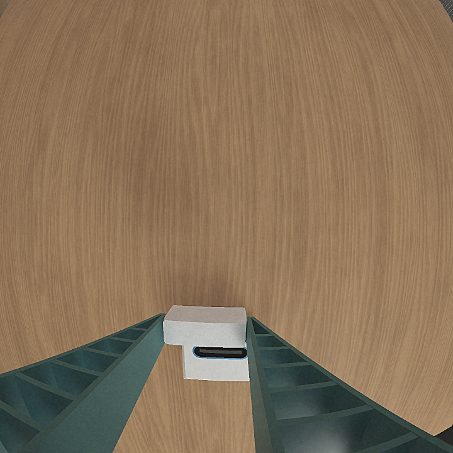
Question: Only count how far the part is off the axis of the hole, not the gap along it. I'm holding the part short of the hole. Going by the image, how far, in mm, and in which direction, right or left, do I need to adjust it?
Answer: 10 mm, right
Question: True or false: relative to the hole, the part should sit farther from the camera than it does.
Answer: True
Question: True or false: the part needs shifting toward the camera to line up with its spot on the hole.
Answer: False
